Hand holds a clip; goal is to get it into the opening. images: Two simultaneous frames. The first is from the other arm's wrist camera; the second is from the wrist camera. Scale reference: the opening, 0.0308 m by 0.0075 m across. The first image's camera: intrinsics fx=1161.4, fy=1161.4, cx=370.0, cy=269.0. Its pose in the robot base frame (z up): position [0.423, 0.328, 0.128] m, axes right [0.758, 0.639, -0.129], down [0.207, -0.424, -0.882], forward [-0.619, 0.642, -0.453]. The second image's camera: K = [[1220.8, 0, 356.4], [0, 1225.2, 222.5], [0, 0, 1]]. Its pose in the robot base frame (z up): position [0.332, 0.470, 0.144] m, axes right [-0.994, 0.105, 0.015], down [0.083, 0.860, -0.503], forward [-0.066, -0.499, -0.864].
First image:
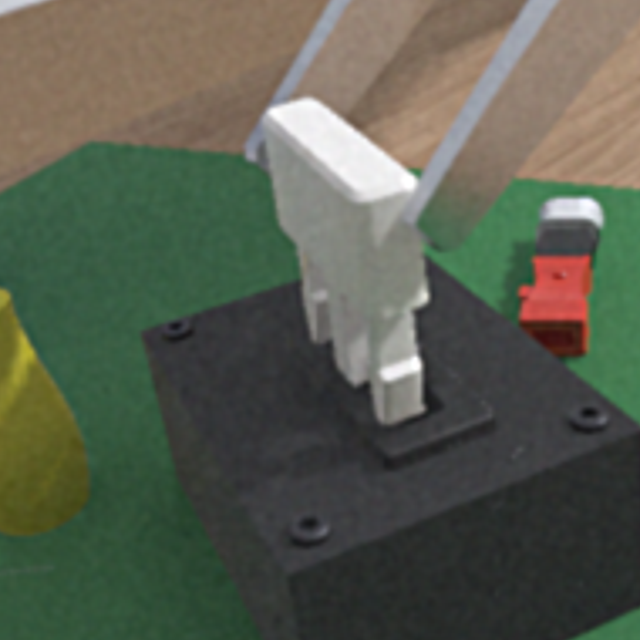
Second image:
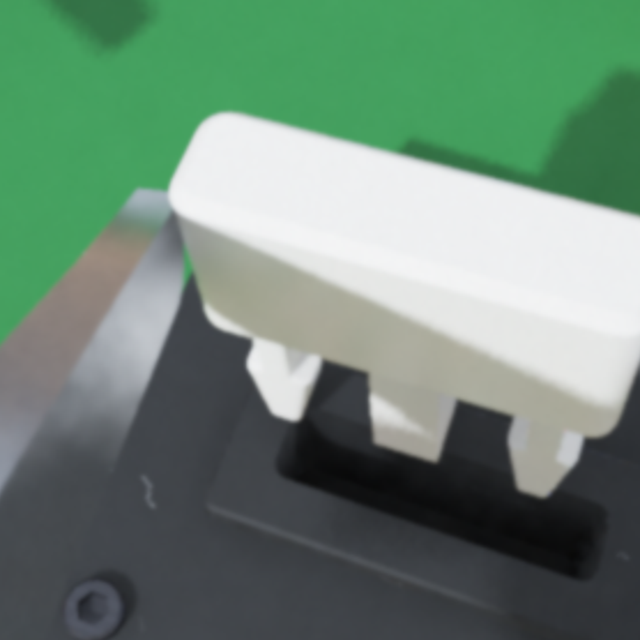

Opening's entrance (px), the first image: (380, 368)
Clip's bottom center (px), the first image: (363, 371)
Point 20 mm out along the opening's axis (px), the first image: (362, 251)
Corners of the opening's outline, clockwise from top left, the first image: (319, 334), (361, 320), (449, 408), (402, 426)
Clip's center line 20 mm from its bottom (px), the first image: (347, 253)
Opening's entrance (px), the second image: (440, 490)
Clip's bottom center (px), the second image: (415, 424)
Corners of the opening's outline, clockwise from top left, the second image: (298, 401), (613, 508), (594, 586), (269, 473)
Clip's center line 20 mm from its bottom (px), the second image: (415, 326)
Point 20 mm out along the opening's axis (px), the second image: (459, 409)
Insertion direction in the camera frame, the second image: [-0.01, 0.50, 0.86]
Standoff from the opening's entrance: 3 mm
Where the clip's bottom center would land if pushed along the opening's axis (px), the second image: (413, 437)
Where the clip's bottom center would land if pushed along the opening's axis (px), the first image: (366, 389)
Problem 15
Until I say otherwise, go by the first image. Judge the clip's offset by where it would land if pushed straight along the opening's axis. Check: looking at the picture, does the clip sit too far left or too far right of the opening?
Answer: Too far left
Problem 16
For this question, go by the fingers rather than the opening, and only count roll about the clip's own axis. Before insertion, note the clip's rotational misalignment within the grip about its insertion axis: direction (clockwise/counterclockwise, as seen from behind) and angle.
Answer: Clockwise, 12.7°
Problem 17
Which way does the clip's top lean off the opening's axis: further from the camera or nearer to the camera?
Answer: Nearer
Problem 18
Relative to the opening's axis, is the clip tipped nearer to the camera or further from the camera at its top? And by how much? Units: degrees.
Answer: Nearer, 3.4 degrees
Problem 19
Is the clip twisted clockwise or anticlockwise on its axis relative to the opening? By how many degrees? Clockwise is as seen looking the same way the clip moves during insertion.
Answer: Anticlockwise, 0.3 degrees
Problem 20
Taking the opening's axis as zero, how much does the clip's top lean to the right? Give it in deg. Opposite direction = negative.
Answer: 1.0
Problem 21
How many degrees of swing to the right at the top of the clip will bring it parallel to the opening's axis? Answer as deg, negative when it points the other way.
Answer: -1.0
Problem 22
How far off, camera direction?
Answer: 5 mm too close to the camera.
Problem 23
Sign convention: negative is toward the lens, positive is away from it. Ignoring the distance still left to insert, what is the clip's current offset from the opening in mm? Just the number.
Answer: -5
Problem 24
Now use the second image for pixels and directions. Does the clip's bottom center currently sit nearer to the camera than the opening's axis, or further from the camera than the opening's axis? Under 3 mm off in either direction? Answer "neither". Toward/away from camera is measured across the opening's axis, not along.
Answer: Further
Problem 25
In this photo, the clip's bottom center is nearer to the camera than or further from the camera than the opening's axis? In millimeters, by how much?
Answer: Further, 5 mm
